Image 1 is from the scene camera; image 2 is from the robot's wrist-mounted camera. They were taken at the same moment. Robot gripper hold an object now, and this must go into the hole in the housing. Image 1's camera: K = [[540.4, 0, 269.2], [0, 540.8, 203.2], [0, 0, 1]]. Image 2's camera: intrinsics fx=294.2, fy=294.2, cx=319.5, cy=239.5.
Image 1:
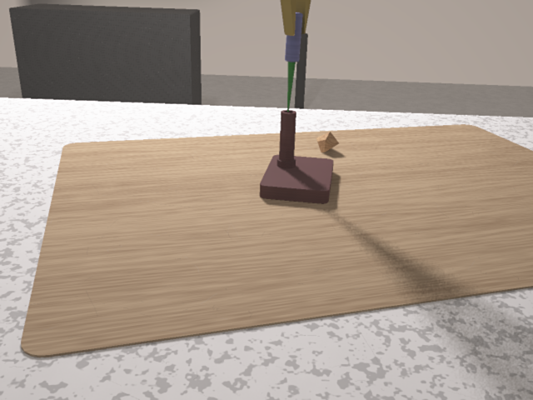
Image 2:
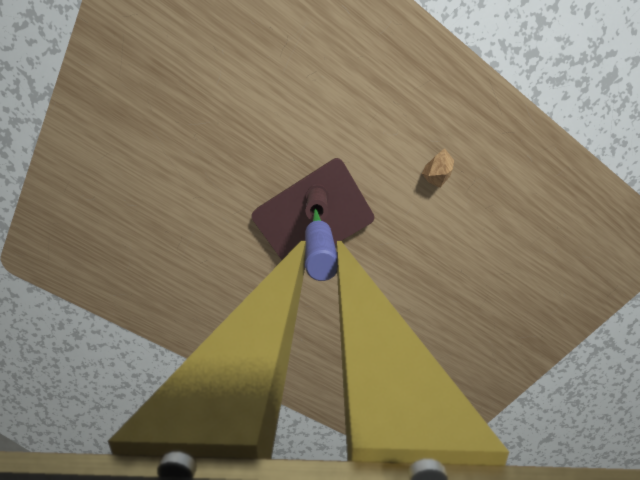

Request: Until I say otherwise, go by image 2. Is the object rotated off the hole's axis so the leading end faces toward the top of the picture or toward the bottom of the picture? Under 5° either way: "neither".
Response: neither

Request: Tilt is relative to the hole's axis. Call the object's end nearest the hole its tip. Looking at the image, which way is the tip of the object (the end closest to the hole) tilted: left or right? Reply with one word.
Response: left

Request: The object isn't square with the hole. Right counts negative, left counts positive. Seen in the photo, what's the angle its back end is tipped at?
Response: -2°

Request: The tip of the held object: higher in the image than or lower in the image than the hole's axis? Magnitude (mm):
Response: 0 mm

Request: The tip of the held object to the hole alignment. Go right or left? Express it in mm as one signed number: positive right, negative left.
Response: 1

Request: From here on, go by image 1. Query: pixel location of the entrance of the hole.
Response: (288, 111)

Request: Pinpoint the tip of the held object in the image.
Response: (288, 111)

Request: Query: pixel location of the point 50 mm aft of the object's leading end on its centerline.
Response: (291, 62)

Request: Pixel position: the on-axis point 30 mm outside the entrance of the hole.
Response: (290, 82)

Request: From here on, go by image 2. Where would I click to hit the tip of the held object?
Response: (315, 210)

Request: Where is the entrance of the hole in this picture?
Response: (316, 210)

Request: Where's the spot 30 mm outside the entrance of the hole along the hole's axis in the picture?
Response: (316, 222)

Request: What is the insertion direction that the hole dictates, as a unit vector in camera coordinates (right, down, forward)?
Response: [0.00, -0.34, 0.94]

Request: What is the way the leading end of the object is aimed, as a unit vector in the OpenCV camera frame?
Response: [-0.04, -0.34, 0.94]

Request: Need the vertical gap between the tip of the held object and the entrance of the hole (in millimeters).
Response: 0 mm

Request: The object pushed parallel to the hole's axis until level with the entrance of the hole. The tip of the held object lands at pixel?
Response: (315, 210)

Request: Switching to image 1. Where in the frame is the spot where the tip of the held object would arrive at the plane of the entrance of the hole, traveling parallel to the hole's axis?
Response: (288, 111)

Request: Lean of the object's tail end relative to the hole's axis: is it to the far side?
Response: yes

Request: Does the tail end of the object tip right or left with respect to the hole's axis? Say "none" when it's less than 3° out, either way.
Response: none

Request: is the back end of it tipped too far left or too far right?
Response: right
